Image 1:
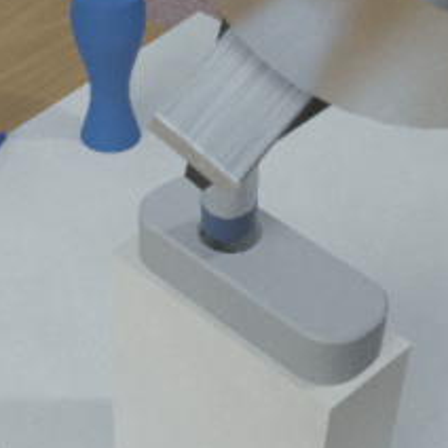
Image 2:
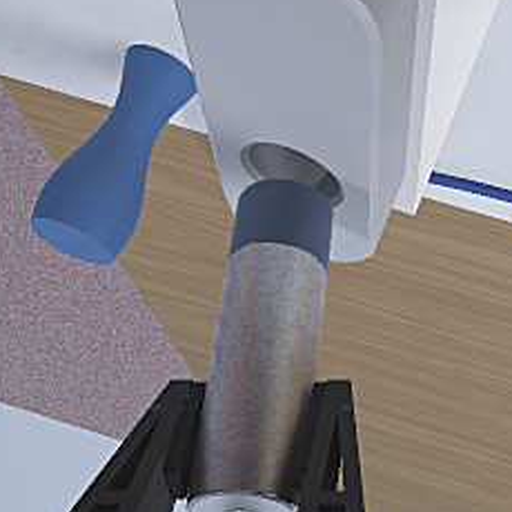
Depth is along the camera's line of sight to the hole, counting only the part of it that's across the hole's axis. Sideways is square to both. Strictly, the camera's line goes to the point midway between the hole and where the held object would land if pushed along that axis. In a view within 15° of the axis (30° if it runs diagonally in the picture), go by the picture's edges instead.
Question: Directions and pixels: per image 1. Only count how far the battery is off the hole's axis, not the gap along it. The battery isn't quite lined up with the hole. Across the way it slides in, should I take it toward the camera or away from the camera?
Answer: away

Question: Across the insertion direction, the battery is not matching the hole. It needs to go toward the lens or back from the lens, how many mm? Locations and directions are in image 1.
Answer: Back from the lens, 1.4 mm.

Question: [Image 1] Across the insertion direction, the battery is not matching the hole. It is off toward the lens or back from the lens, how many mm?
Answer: Toward the lens, 1.4 mm.

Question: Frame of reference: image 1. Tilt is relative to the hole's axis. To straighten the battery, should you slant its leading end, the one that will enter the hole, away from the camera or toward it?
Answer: toward

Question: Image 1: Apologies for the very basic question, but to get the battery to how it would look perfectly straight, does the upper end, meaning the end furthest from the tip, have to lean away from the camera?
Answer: Yes
